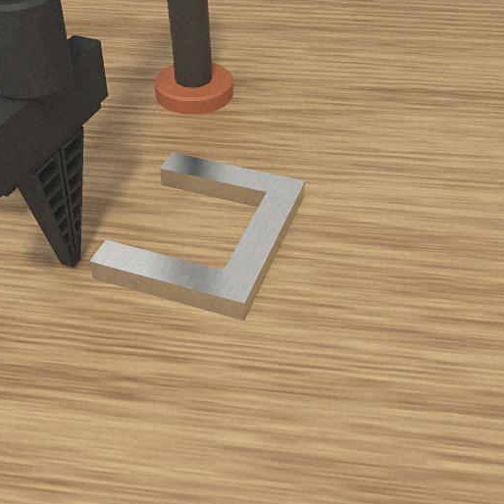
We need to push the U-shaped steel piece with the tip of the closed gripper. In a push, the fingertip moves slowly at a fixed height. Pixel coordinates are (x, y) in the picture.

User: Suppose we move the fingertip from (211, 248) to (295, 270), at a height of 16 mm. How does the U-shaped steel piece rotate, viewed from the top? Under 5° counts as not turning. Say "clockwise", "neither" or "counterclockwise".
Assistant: counterclockwise

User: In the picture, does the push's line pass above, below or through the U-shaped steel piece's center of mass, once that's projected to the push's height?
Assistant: Below it

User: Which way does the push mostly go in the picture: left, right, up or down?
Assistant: right
